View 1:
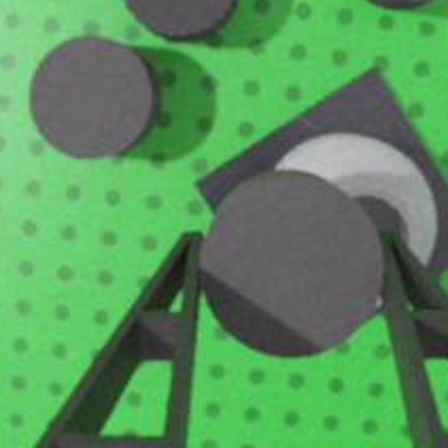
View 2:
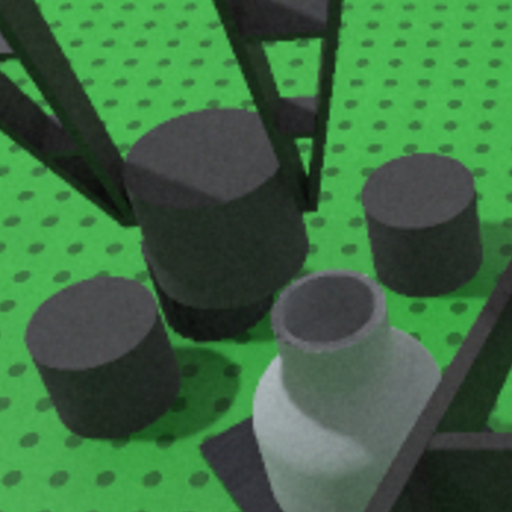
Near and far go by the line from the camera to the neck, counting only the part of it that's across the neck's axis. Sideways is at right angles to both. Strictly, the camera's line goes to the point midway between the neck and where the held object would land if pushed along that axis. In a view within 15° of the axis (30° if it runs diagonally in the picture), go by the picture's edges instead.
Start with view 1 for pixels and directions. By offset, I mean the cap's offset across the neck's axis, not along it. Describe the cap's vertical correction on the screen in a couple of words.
Move it down

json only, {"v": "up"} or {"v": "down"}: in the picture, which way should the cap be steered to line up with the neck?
{"v": "down"}

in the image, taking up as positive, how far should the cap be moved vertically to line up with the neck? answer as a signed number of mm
-1.2 mm

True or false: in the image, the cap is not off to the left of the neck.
False

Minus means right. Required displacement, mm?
-16.6 mm
